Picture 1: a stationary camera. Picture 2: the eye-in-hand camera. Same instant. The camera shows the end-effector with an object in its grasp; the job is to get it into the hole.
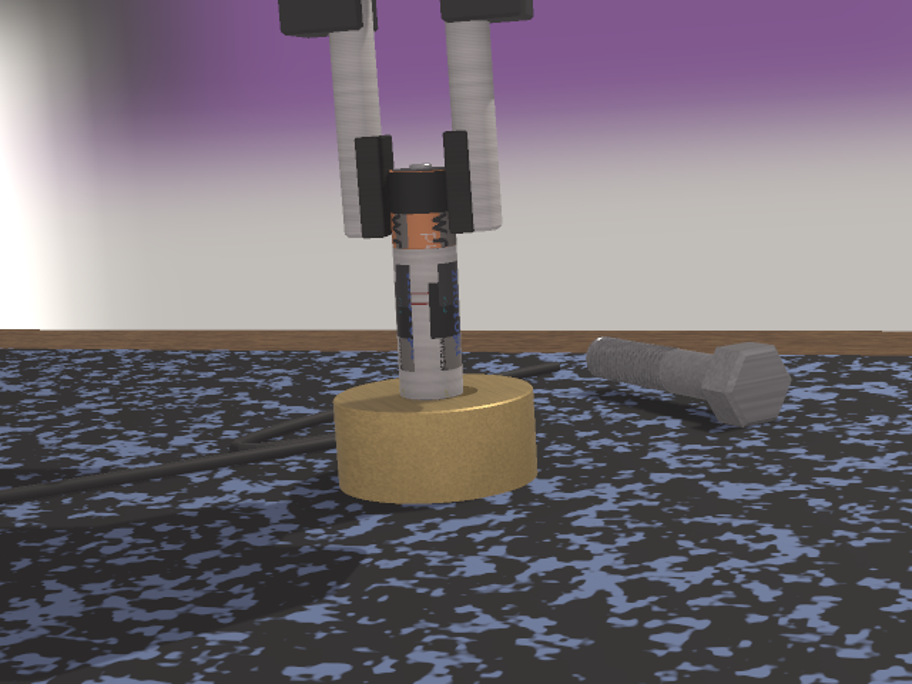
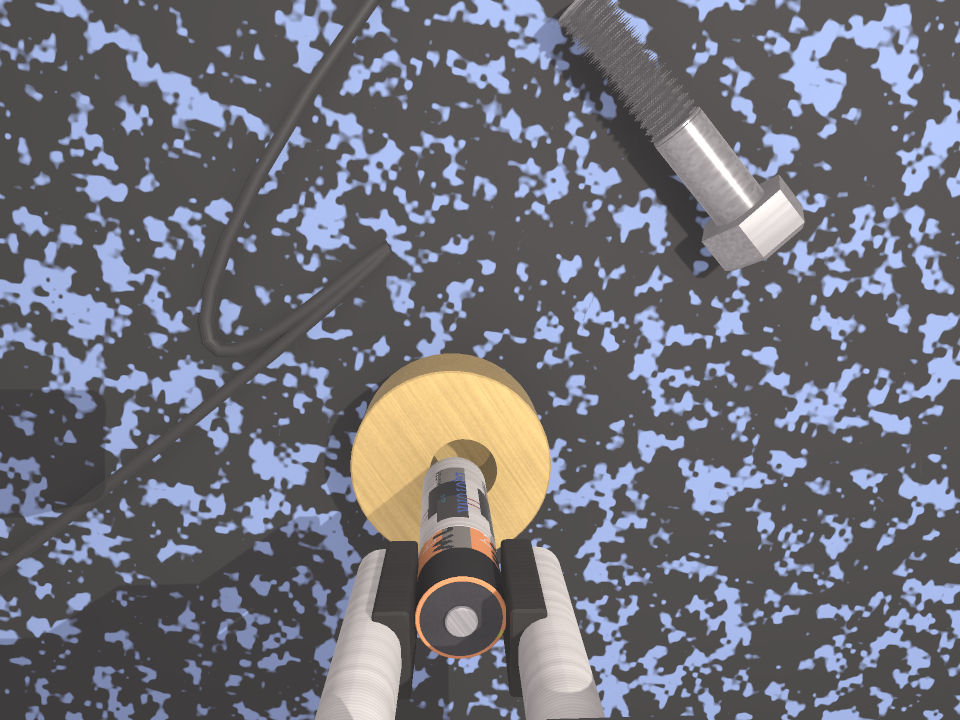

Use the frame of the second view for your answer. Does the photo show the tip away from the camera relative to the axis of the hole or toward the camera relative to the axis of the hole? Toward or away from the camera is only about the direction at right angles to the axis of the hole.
Away
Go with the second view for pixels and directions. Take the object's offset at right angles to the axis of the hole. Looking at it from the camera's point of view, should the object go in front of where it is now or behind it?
front
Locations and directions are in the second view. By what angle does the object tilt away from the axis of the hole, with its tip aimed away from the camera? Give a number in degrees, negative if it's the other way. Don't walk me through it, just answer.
-0.8
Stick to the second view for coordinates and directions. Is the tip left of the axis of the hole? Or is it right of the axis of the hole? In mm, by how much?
Left, 3 mm
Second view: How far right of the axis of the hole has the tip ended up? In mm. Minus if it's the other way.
-3
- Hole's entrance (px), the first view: (444, 392)
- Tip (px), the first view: (431, 394)
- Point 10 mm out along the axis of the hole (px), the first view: (442, 358)
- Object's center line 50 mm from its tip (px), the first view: (423, 221)
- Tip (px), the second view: (454, 485)
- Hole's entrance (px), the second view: (463, 471)
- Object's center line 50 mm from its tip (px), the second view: (459, 578)
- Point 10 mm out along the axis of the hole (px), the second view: (464, 484)
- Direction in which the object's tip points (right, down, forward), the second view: [-0.06, -0.22, 0.97]
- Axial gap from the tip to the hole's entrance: 0 mm
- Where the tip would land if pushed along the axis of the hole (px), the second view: (454, 485)
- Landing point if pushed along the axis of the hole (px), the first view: (431, 395)
